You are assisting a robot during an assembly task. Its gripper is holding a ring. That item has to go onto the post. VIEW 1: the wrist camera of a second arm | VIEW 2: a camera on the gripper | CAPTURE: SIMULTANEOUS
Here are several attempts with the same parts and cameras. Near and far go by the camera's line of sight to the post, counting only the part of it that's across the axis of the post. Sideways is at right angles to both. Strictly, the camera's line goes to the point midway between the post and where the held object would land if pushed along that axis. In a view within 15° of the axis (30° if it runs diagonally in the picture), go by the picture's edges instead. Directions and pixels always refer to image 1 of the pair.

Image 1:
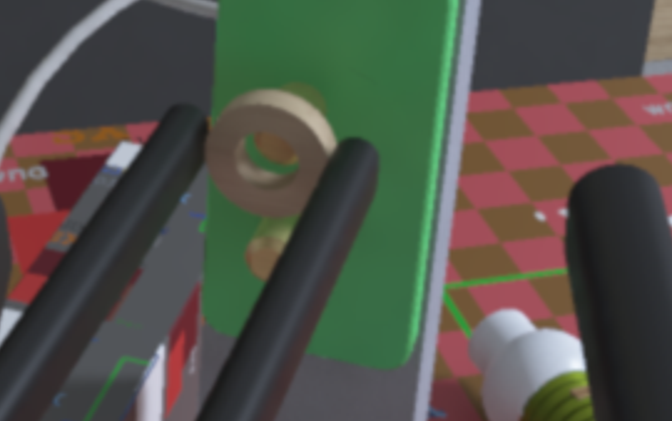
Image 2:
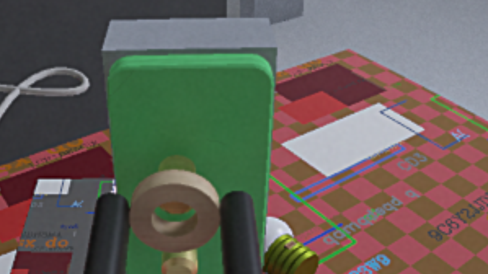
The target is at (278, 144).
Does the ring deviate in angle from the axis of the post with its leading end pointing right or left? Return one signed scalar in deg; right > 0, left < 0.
0

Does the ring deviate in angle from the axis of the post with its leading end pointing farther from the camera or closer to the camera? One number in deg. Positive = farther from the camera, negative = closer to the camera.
0

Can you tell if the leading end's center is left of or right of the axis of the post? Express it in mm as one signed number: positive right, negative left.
-0.3

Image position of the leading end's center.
(275, 145)

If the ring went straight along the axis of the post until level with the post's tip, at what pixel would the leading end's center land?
(276, 143)

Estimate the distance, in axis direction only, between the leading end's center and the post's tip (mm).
0.7 mm

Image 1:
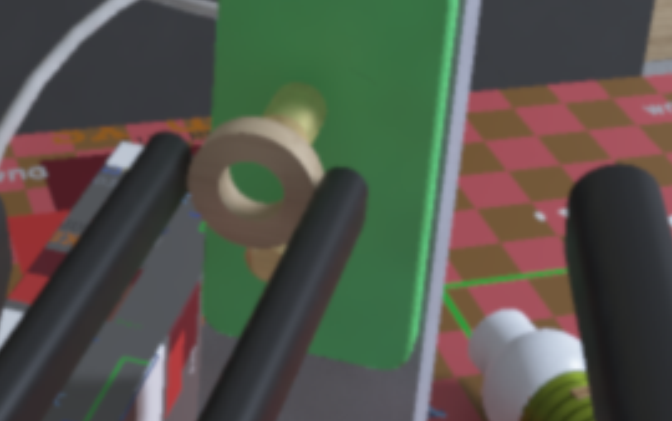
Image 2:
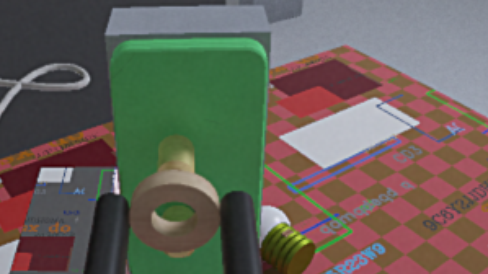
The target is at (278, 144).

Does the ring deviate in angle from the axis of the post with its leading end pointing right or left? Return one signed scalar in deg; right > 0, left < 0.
0

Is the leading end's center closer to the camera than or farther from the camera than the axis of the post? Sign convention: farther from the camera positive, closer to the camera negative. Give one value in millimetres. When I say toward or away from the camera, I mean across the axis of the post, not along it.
0.0

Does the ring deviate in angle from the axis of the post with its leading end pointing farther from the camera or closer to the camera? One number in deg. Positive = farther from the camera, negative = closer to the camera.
0

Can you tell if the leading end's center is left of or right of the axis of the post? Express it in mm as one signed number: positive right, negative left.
0.0

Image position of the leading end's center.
(261, 174)

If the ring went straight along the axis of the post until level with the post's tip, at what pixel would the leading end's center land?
(278, 144)

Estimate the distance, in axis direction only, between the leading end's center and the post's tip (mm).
10.6 mm

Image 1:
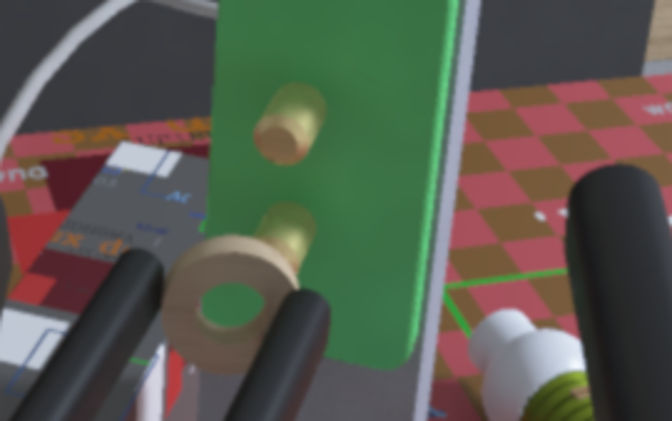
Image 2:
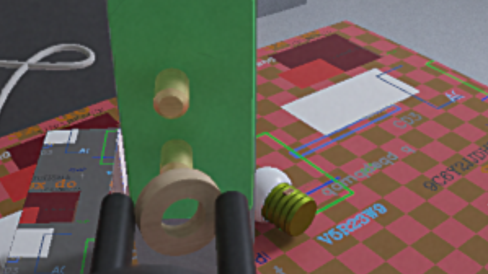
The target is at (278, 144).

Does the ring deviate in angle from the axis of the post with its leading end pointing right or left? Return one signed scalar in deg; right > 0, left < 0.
-15

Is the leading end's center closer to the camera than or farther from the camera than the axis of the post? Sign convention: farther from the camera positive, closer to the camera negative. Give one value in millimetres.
9.8

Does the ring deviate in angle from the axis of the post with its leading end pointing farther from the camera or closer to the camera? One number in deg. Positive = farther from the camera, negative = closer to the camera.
13

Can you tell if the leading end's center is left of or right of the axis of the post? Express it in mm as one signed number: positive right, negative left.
5.2

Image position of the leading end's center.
(230, 296)

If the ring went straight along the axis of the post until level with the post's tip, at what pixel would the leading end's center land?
(282, 200)

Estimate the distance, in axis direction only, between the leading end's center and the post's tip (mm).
30.1 mm

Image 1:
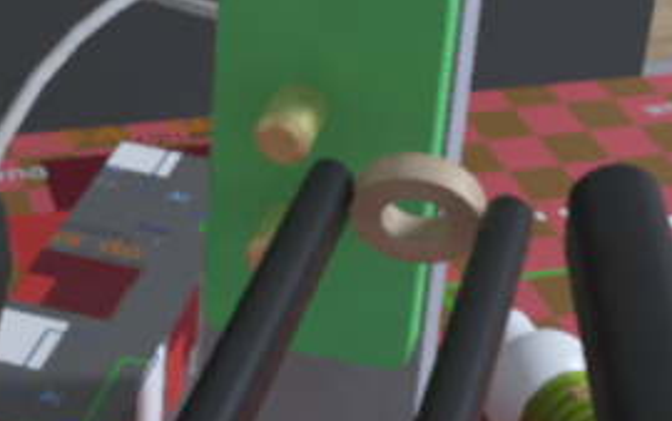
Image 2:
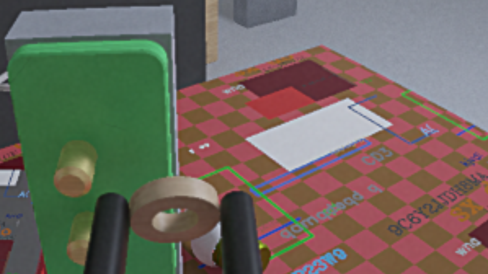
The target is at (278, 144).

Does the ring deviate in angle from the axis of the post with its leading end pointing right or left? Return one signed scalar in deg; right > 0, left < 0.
-11

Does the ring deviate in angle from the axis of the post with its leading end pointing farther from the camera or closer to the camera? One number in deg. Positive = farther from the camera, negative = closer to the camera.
-16

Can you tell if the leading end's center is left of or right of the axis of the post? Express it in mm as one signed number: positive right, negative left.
25.1

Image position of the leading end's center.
(419, 195)

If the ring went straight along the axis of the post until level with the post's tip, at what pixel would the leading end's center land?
(426, 179)

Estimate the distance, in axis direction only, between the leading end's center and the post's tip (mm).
5.5 mm

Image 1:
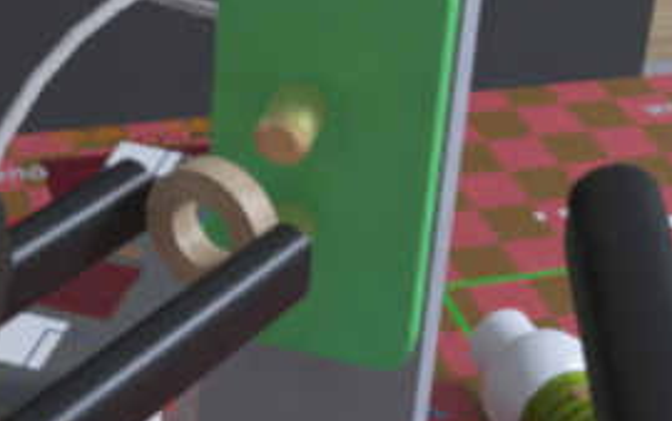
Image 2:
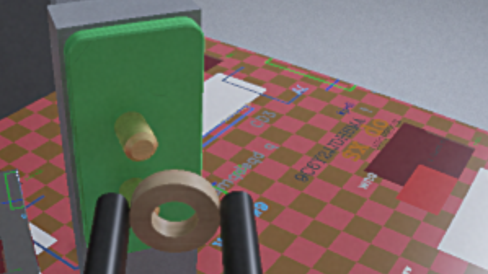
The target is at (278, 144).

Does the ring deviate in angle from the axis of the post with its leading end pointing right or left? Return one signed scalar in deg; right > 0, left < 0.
18

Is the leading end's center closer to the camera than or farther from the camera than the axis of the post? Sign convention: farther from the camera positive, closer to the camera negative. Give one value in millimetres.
-2.7

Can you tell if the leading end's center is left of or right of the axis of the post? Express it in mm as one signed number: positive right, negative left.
-1.5

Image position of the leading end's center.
(224, 219)

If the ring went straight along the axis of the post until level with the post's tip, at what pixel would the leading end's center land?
(277, 128)

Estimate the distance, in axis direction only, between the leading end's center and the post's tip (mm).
30.3 mm

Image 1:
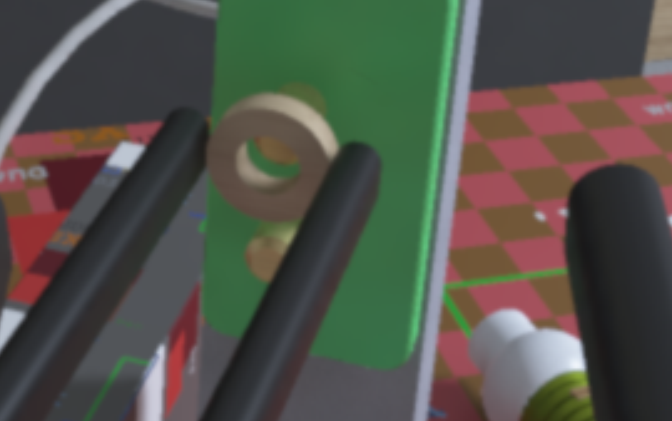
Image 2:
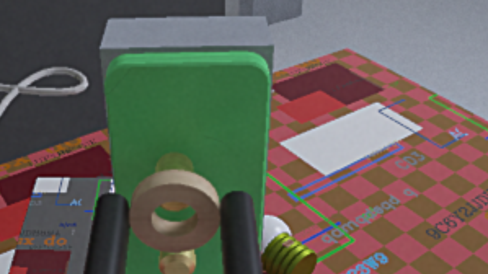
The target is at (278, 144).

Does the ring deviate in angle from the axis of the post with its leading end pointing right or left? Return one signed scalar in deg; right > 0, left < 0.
0

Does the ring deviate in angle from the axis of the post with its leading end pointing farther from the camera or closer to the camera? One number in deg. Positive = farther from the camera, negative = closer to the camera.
0

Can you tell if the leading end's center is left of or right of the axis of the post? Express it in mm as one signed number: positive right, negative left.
0.3

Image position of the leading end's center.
(277, 150)

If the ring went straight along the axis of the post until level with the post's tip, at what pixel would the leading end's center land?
(280, 144)

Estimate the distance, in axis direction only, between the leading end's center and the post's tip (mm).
2.0 mm
